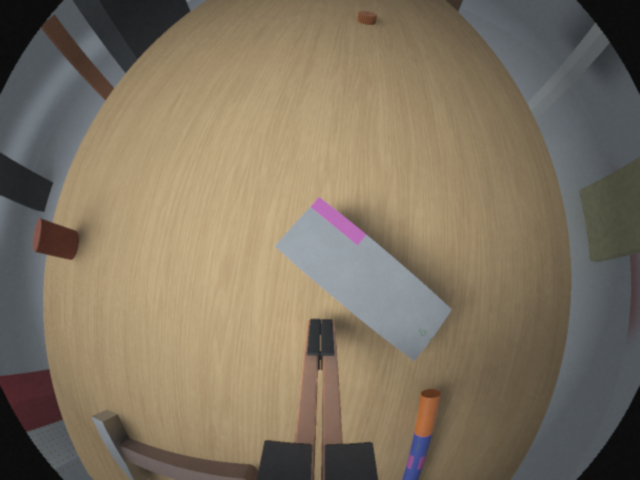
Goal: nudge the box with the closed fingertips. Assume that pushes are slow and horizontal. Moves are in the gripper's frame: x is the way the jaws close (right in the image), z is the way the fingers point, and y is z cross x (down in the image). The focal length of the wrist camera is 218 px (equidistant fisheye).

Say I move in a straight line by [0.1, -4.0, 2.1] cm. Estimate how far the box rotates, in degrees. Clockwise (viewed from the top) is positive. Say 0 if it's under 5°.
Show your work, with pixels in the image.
The push goes from [321, 326] to [323, 260].
In the image, it goes mostly up.
The center of mass is at [364, 282].
The push's line passes left of the center of mass.
Pushing up, left of the center of mass, turns it clockwise.
Answer: 22
